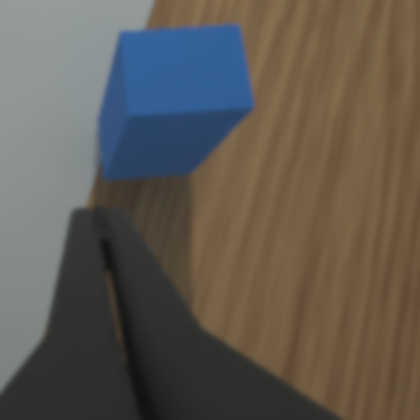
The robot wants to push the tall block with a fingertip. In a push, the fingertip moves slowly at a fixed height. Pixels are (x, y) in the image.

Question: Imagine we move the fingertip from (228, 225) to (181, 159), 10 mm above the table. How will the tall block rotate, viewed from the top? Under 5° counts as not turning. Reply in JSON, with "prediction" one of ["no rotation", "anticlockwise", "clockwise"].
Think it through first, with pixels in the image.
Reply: In the image, it goes mostly up.
The center of mass is at (161, 114). Projected to the push's height, it's at (147, 139).
The push's line passes right of the center of mass.
Pushing up, right of the center of mass, turns it counterclockwise.
Answer: {"prediction": "anticlockwise"}
